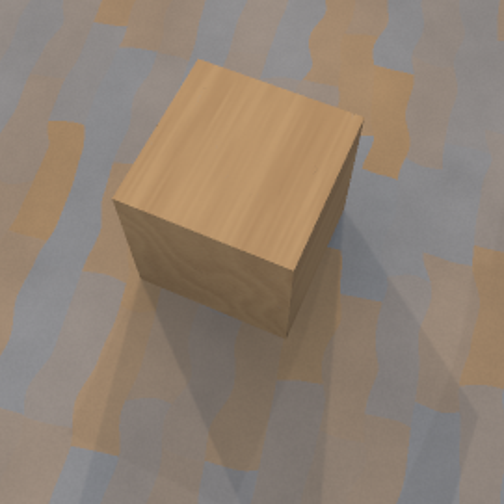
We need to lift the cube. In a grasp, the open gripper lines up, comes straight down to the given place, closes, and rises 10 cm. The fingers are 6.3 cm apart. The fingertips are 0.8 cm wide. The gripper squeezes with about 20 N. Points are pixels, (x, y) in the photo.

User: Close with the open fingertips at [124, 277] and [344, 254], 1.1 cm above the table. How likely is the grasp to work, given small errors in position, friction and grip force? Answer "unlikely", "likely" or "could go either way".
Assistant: could go either way
